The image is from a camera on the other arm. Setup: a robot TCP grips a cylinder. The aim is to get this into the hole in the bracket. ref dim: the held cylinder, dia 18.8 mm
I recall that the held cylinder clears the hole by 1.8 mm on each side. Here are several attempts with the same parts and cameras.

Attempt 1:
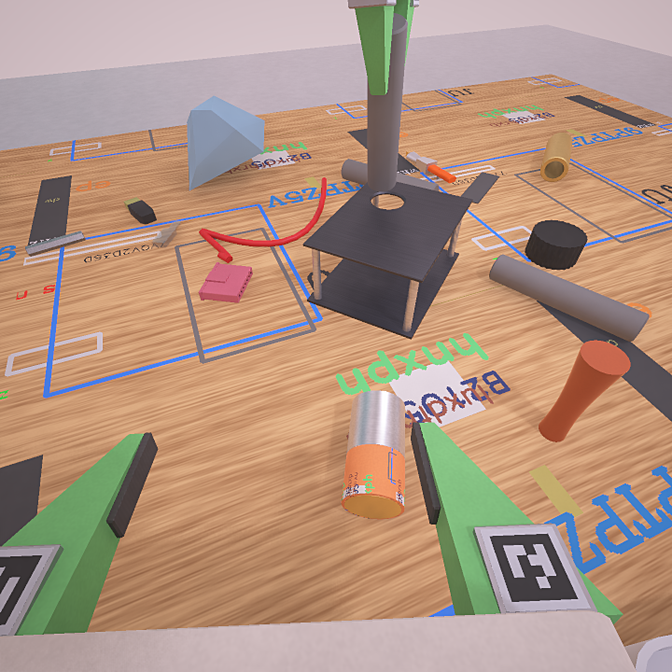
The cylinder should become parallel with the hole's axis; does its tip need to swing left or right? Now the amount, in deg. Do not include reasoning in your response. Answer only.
2 degrees left

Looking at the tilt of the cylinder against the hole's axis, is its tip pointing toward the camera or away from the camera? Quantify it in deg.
16 degrees away

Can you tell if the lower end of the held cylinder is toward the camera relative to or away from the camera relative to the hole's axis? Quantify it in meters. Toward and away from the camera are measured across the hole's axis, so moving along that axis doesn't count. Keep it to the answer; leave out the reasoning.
0.001 m away

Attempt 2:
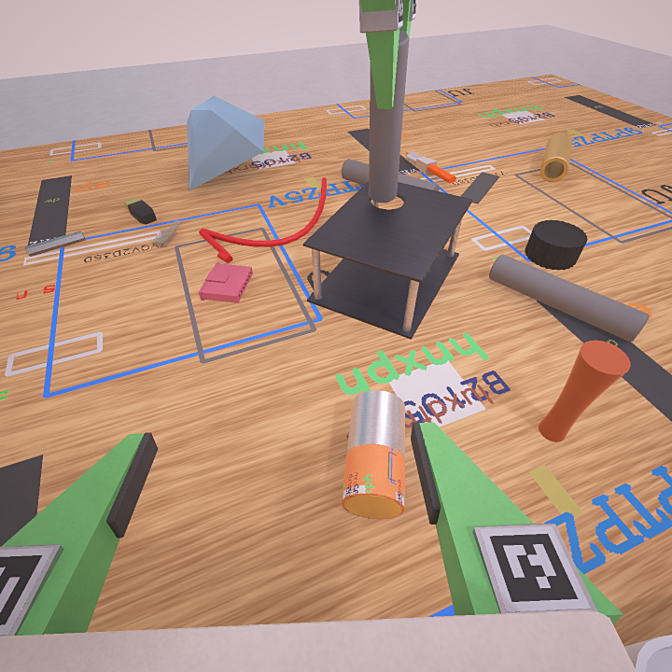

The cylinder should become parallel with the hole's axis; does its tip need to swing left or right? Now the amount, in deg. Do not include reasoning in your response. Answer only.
2 degrees left

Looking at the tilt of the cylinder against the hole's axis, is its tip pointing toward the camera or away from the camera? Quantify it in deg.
12 degrees away

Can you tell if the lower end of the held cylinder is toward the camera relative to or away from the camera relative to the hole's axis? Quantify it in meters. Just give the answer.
0.001 m away
